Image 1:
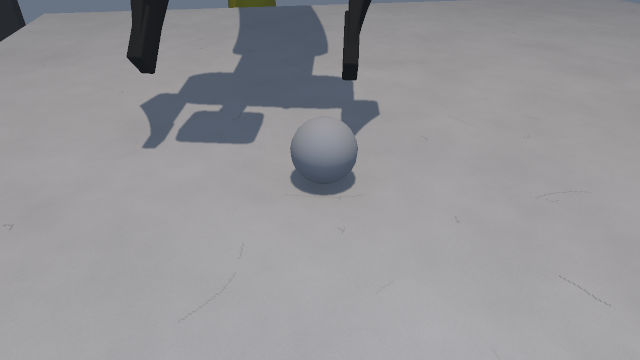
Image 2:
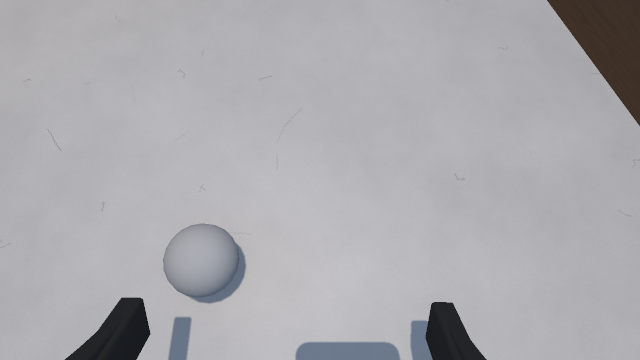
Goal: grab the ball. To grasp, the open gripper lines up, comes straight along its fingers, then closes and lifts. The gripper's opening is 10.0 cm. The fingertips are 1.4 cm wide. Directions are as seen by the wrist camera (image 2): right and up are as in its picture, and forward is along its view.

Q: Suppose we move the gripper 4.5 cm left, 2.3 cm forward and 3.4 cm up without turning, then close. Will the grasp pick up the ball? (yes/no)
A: no

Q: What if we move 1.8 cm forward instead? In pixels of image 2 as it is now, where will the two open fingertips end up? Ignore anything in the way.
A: [168, 299] and [414, 303]

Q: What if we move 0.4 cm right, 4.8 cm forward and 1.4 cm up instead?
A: [202, 251] and [406, 254]

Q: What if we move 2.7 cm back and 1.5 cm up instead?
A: [102, 297] and [455, 302]

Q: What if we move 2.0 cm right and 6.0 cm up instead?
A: [203, 146] and [483, 151]
